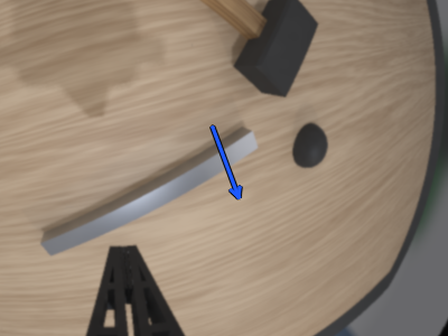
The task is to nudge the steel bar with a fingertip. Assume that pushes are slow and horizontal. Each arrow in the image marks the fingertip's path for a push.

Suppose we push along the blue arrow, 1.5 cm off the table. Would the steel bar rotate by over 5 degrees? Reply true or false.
true

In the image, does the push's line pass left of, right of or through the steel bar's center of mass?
Right of it

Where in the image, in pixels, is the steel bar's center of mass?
(148, 197)

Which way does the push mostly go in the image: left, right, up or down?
down

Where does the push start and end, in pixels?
From (212, 127) to (238, 197)
